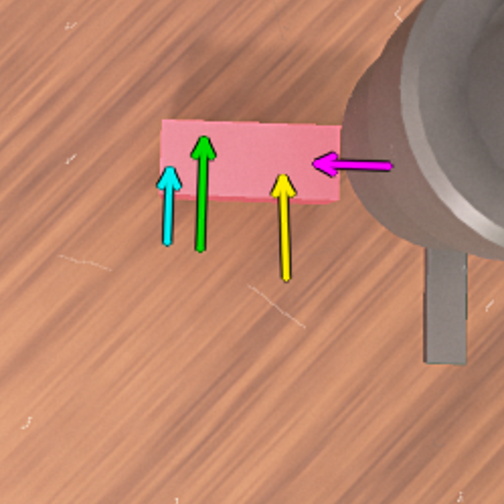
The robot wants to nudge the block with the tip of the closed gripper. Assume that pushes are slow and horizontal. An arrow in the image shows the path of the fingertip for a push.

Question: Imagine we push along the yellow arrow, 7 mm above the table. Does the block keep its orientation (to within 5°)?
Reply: No
